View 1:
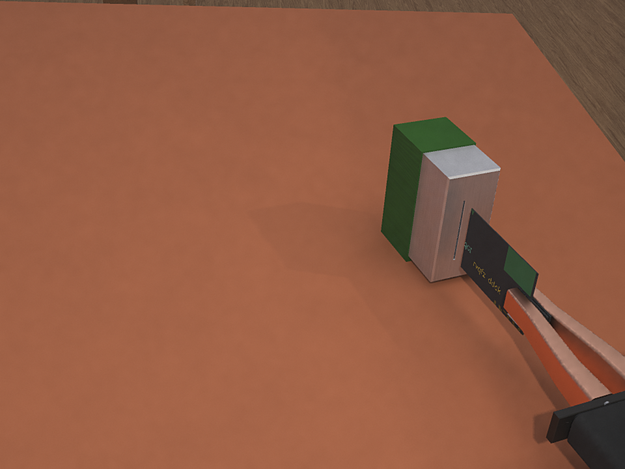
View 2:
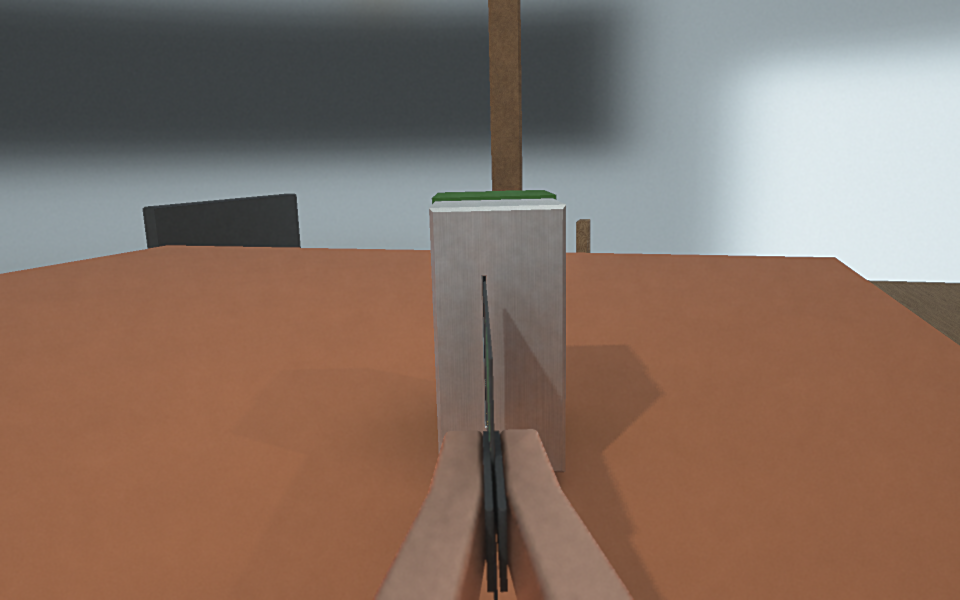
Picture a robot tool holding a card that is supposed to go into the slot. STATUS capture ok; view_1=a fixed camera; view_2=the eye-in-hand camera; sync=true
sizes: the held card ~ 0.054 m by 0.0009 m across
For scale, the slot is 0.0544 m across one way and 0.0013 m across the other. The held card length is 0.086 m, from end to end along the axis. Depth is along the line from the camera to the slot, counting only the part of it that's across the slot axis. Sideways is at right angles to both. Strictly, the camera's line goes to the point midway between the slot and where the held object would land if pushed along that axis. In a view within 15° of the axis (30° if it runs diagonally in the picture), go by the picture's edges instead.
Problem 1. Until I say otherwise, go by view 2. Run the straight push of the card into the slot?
Yes. It's lined up and straight, so guide it straight in.
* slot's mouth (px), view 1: (459, 230)
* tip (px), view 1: (466, 237)
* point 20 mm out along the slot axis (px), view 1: (472, 245)
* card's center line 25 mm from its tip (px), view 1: (483, 256)
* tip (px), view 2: (486, 361)
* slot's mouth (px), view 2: (485, 352)
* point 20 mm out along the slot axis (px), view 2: (487, 370)
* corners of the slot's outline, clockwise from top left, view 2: (482, 279), (486, 278), (489, 423), (485, 423)
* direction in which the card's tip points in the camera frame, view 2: [-0.01, -0.20, 0.98]
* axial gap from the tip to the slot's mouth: 10.2 mm
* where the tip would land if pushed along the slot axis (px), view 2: (485, 352)
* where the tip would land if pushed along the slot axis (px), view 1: (459, 230)
